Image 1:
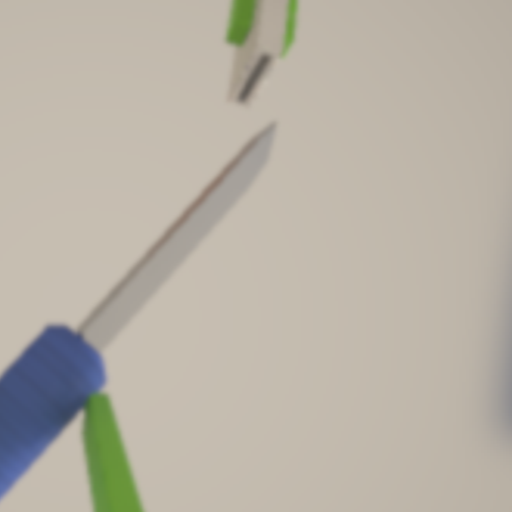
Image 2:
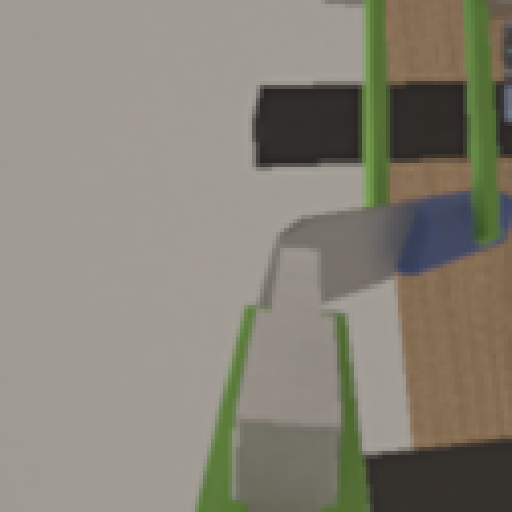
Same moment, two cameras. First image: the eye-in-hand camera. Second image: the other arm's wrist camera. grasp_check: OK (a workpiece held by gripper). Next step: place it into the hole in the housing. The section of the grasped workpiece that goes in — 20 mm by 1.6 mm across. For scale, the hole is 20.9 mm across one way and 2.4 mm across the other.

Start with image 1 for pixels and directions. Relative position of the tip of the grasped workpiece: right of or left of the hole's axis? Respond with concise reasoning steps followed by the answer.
Tip at (271, 141), hole at (253, 79)
Gap along the axis ≈ 17.4 mm
Pushed straight in, it lands at (278, 80)
Its miss has a component of 25.4 px right
Scale that way ≈ 4.23 px/mm
Offset = 25.4 / 4.23 = 6.0 mm
=> right
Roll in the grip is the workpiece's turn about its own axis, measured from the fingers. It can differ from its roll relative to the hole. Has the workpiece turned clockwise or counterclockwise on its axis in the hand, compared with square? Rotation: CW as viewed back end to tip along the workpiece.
counterclockwise
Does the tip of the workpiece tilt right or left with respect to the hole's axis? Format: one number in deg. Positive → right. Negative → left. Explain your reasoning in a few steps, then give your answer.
Tip at (271, 141)
50 mm back along its center line: (125, 302)
If it were straight, that would be at (238, 357)
The difference has a component of 120.8 px left
At about 5.03 px/mm, that's 120.8 / 5.03 = 24.0 mm
Its back end leans asin(24.0 / 50) = 29° that way, so its tip points right
=> 29
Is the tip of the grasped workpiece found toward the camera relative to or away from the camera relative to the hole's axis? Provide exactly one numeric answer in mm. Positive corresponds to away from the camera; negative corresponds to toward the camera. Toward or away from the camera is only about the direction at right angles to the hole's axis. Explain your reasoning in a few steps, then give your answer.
Image 1: tip at (271, 141), hole at (253, 79)
Image 2: tip at (267, 275), hole at (295, 321)
Let g be the gap along the axis, d the offset away from image 1's camera, and s the offset to the right in image 1
s ≈ 6.0 mm
In image 1 it looks 13.2 mm out along the axis: 0.8 g + 0.6 d - 0.01 s = 13.2
In image 2 it looks 7.8 mm out along the axis: 0.31 g - 0.92 d + 0.24 s = 7.8
Solving: g = 17.4 mm, d = -1.1 mm
=> -1.1
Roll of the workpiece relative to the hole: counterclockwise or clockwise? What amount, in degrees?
counterclockwise, 13°
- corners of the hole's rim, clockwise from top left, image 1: (262, 53), (272, 56), (244, 102), (235, 100)
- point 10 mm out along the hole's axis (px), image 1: (248, 113)
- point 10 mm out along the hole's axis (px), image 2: (296, 303)
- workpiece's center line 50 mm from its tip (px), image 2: (382, 245)
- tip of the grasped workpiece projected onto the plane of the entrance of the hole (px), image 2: (261, 304)
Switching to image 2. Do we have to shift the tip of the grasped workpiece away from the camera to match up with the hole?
yes
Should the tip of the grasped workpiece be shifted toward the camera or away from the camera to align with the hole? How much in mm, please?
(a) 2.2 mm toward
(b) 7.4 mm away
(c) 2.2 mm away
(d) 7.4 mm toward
c
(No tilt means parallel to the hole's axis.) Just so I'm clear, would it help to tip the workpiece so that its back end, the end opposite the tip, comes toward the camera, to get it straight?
Yes
